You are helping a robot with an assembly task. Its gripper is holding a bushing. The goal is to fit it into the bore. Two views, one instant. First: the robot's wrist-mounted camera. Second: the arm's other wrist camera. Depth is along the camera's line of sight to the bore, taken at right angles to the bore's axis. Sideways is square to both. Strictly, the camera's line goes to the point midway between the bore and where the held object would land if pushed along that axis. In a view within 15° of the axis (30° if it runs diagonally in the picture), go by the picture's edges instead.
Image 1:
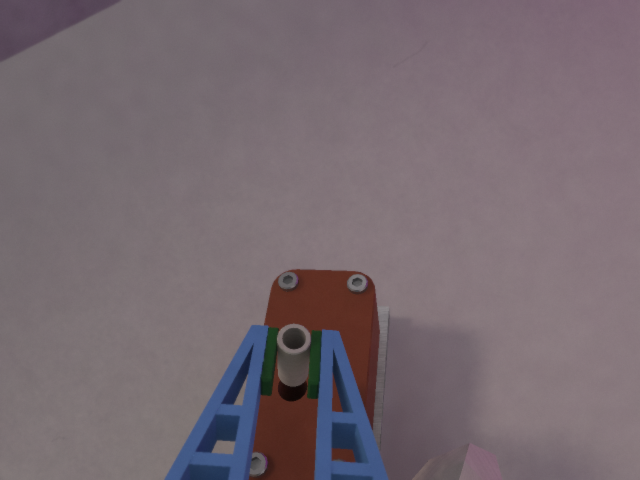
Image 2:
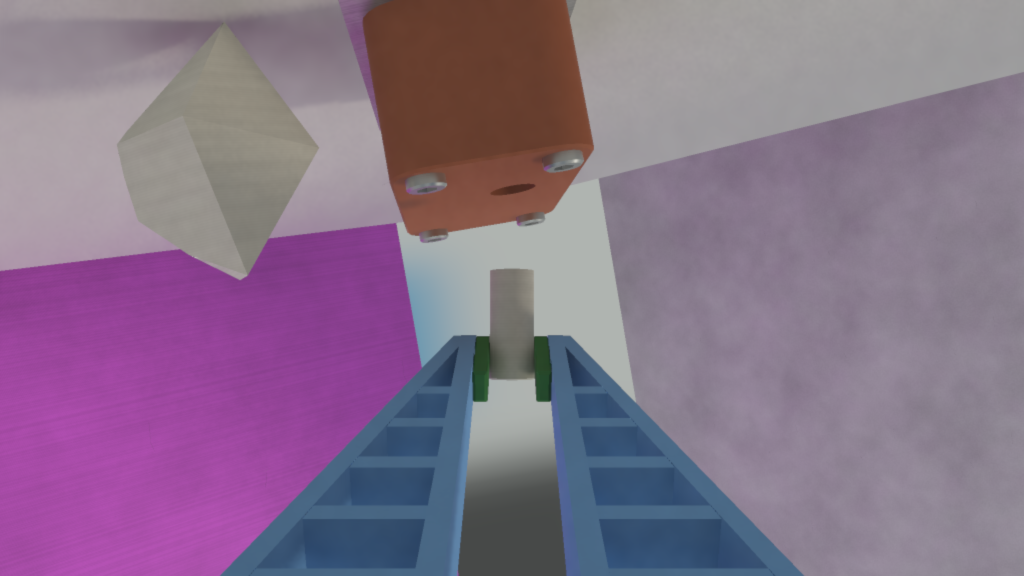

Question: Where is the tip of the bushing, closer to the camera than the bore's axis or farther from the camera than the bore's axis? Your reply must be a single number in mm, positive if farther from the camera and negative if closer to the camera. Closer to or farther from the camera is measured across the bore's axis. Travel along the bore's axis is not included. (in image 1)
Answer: -2.9
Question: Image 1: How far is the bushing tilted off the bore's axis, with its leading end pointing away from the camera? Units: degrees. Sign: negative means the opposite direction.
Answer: 5
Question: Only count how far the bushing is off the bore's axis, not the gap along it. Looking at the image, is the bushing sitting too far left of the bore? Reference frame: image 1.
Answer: No
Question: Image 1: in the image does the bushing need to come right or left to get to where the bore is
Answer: left
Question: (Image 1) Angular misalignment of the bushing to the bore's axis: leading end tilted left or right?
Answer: left
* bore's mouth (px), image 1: (292, 387)
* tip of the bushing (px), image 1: (293, 371)
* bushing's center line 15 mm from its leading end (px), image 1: (293, 346)
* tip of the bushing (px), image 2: (512, 270)
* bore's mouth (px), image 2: (512, 189)
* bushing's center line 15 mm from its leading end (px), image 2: (512, 356)
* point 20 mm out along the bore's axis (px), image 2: (532, 299)
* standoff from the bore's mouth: 14.5 mm
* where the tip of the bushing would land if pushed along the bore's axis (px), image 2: (497, 190)
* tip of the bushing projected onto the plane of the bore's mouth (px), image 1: (301, 393)
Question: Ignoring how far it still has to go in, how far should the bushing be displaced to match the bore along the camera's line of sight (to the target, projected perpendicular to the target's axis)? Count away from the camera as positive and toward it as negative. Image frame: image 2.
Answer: +2.0 mm
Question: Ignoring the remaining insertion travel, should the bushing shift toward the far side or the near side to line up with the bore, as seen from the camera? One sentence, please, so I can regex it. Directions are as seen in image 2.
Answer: It should shift toward the far side.
